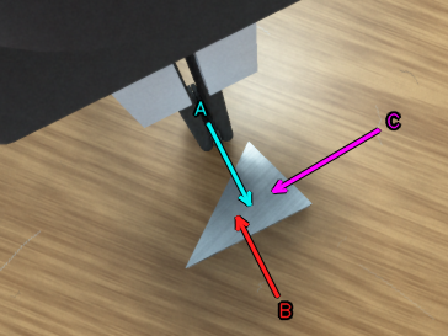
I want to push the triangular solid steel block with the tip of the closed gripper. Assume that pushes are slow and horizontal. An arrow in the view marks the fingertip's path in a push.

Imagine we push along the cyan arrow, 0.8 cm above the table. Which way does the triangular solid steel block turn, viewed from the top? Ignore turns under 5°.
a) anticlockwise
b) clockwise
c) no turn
b
